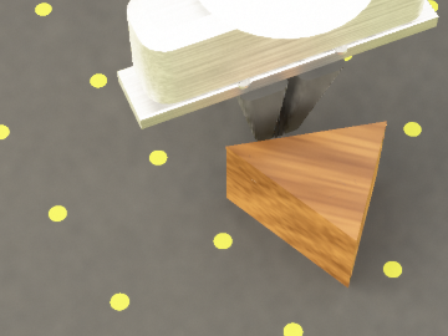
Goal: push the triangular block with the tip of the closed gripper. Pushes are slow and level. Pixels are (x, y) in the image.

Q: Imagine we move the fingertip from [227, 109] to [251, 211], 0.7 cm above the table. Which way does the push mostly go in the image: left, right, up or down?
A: down

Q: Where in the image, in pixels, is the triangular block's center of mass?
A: [319, 194]

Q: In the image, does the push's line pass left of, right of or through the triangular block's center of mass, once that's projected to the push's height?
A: Left of it

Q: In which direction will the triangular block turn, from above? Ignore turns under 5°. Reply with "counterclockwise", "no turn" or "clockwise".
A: counterclockwise
